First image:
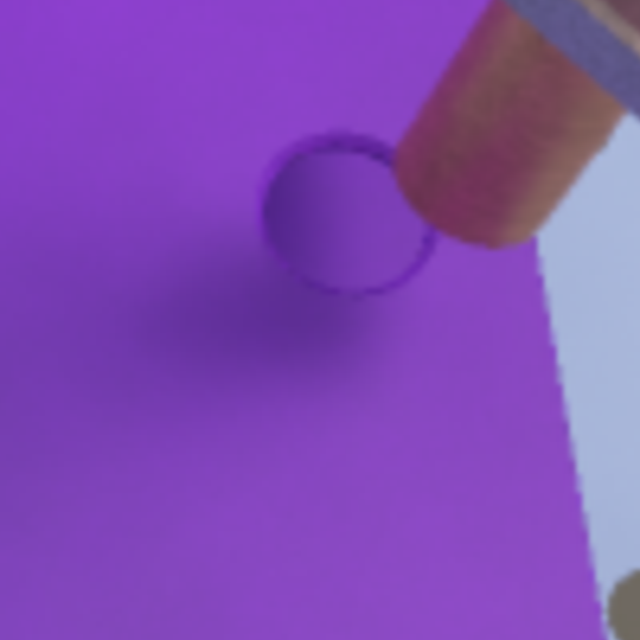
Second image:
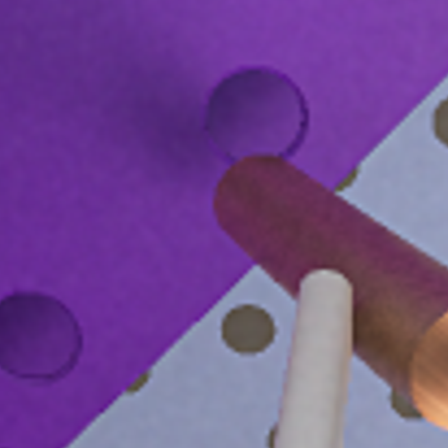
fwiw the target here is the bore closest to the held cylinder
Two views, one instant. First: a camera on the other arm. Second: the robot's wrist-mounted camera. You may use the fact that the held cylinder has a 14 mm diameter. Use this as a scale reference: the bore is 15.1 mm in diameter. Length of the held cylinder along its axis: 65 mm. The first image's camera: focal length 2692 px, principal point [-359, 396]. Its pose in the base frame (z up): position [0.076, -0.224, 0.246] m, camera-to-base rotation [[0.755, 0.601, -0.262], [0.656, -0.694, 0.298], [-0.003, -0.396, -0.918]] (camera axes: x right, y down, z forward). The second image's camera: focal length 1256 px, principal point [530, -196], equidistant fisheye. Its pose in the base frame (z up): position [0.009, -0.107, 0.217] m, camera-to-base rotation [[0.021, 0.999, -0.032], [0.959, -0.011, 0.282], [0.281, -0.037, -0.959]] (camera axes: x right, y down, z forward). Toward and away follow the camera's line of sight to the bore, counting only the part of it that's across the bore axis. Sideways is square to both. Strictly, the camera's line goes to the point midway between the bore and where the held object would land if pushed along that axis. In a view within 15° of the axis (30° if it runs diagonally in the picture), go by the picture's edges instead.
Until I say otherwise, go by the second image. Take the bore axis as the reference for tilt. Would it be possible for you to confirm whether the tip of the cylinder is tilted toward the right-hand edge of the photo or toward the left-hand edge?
It is tilted toward the left-hand edge.

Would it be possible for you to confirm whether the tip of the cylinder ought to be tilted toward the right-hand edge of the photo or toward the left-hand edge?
It ought to be tilted toward the right-hand edge.

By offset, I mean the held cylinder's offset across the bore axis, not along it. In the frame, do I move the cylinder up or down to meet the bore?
up

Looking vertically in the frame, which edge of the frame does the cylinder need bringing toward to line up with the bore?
The top edge
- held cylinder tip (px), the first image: [471, 182]
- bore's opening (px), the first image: [347, 213]
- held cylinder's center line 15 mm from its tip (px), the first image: [549, 68]
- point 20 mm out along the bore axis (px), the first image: [402, 105]
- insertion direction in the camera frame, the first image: [0.00, 0.40, 0.92]
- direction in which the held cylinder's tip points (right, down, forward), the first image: [-0.17, 0.55, 0.82]
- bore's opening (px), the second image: [254, 118]
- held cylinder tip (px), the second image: [260, 200]
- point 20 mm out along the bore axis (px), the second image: [264, 148]
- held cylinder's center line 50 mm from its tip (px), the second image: [410, 318]
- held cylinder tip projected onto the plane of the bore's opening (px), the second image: [252, 170]
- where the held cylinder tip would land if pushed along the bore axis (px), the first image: [417, 272]
